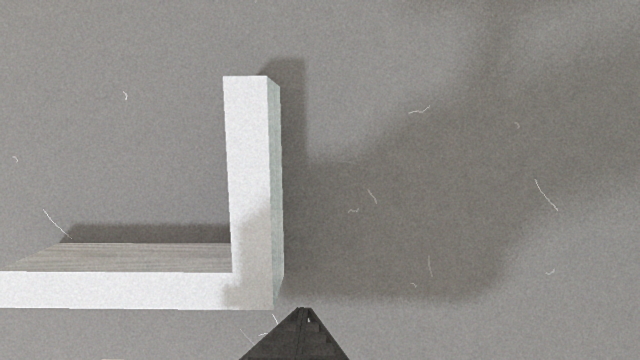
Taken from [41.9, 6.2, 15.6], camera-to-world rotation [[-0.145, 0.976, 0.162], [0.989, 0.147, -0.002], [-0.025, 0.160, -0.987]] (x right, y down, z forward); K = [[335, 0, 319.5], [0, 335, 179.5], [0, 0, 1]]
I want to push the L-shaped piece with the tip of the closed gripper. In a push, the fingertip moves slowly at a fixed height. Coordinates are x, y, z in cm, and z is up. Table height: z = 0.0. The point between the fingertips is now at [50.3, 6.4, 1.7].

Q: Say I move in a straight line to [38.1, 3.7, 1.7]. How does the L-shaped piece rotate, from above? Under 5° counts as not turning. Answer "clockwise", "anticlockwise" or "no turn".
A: no turn

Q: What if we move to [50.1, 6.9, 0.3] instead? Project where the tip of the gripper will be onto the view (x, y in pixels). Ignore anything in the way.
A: [318, 294]

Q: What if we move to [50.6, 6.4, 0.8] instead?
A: [304, 308]

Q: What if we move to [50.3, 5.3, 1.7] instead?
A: [279, 307]
